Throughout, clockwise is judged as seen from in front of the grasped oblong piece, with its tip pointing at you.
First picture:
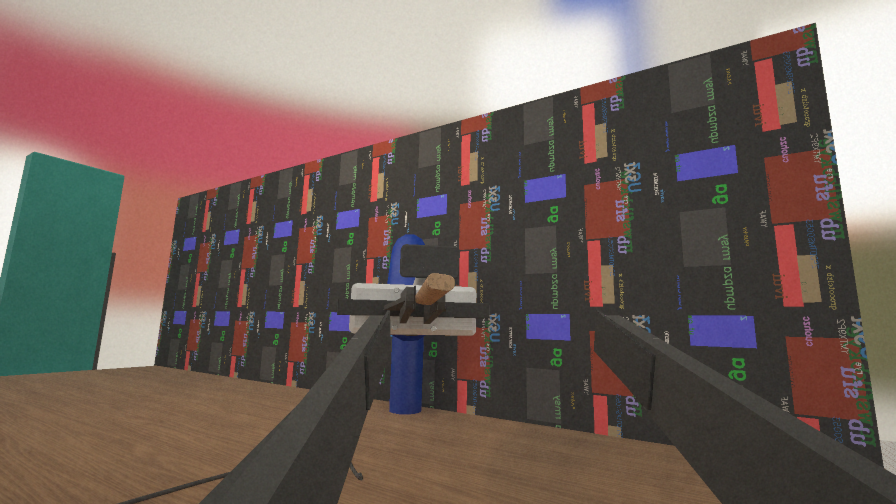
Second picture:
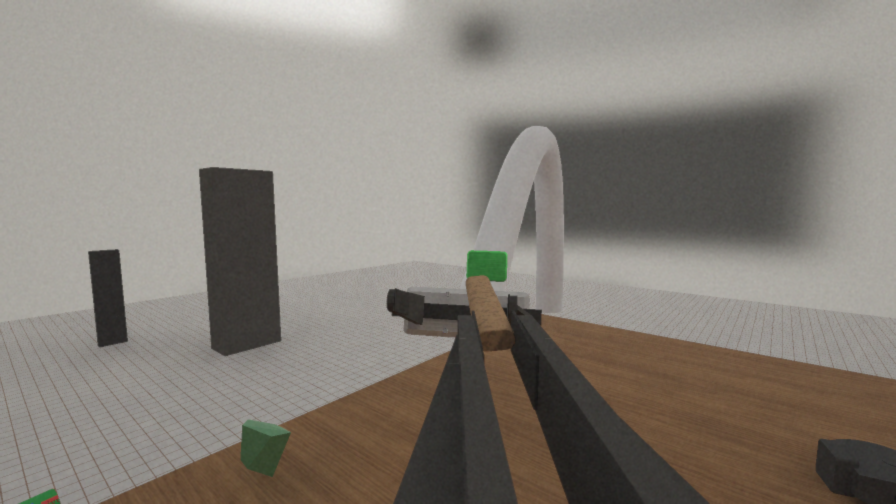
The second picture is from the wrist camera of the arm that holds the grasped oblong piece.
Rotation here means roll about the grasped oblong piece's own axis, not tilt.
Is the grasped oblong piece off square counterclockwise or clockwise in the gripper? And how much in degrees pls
Clockwise, 6°
